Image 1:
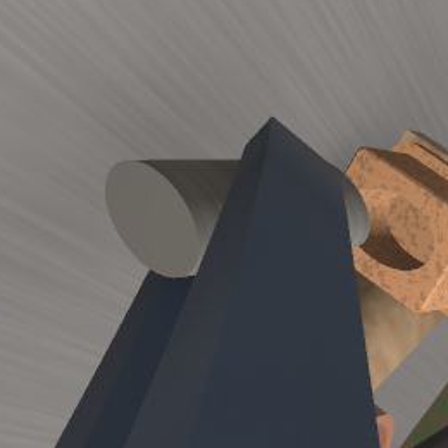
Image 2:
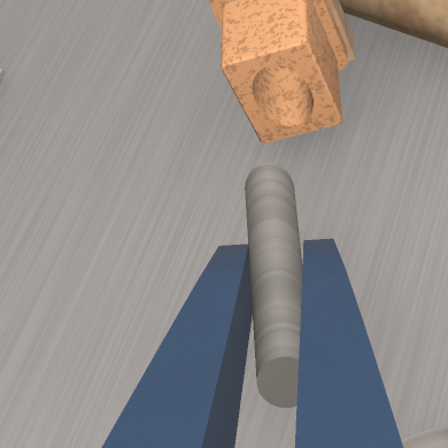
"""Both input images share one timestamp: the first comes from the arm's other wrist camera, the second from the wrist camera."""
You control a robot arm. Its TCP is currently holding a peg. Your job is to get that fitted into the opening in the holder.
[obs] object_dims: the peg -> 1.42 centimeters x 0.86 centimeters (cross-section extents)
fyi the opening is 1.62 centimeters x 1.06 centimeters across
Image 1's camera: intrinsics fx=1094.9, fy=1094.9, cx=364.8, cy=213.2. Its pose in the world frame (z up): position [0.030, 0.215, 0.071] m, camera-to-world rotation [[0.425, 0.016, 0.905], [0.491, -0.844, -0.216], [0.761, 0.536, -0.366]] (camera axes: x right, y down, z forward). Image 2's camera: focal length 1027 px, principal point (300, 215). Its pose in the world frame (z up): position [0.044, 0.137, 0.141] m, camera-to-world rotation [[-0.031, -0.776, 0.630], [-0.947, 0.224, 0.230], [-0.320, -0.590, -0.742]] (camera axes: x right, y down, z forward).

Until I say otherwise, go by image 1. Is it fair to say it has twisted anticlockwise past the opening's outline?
No
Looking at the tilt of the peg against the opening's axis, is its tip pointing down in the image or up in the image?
up
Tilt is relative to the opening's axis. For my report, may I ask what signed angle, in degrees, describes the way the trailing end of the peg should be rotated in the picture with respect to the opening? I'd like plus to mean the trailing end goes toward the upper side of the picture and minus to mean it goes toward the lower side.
+4°
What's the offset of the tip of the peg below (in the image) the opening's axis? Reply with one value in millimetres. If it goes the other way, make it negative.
-3.4
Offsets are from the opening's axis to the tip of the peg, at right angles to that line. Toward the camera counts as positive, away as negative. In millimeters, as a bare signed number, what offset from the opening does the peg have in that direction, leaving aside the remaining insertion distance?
0.8
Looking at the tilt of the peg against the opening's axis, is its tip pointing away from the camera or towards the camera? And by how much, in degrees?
1° towards
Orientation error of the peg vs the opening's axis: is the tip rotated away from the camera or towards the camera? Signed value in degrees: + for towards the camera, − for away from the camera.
1
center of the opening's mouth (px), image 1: (389, 228)
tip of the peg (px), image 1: (330, 202)
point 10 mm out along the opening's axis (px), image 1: (360, 228)
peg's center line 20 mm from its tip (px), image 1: (251, 209)
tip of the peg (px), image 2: (269, 191)
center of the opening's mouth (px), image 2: (283, 96)
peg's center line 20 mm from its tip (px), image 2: (277, 281)
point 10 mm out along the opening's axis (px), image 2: (284, 135)
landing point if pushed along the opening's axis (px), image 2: (268, 104)
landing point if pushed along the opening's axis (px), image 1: (394, 206)
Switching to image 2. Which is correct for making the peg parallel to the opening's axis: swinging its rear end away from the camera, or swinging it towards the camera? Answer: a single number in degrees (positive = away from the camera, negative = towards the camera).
2
